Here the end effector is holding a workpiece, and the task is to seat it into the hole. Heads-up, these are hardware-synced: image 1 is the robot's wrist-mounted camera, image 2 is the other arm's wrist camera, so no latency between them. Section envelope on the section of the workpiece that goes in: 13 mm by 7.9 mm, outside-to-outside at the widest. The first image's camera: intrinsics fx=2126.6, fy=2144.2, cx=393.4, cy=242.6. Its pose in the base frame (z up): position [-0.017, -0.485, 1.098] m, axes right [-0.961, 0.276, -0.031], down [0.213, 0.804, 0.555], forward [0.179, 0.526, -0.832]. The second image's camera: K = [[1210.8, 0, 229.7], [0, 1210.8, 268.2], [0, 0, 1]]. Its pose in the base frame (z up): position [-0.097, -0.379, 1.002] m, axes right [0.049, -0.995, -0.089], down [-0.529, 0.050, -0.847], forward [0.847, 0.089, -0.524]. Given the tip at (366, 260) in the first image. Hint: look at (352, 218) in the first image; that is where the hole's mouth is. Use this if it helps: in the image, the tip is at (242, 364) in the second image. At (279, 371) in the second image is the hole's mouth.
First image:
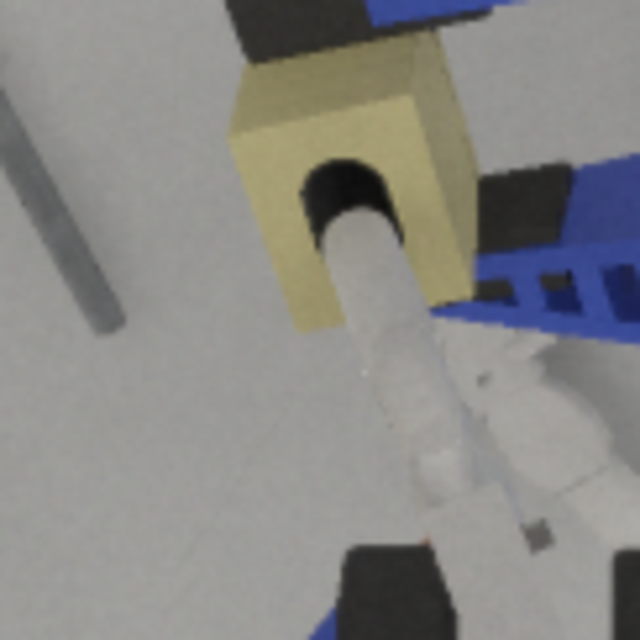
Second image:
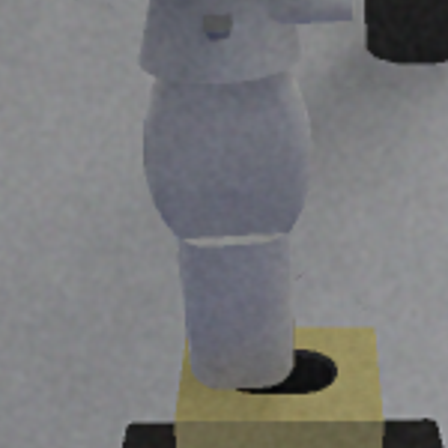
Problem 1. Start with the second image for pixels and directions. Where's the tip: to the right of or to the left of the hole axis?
left
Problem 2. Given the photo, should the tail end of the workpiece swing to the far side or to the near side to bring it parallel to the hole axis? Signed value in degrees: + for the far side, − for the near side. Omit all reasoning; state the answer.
15
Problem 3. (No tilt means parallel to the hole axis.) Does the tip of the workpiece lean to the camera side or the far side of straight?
It leans to the far side, by 15°.
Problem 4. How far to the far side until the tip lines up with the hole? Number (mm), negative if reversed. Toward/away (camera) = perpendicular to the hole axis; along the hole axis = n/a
0.0
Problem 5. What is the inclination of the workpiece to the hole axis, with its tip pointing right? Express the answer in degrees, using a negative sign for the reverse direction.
1
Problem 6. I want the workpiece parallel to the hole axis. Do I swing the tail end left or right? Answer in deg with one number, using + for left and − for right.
-1
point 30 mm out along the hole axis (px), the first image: (328, 383)
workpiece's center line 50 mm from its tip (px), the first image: (474, 528)
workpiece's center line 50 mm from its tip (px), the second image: (219, 35)
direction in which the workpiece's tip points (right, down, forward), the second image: [0.05, 0.69, 0.72]
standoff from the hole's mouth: 1.2 mm
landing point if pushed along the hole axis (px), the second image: (242, 372)
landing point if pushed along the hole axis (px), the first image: (366, 254)
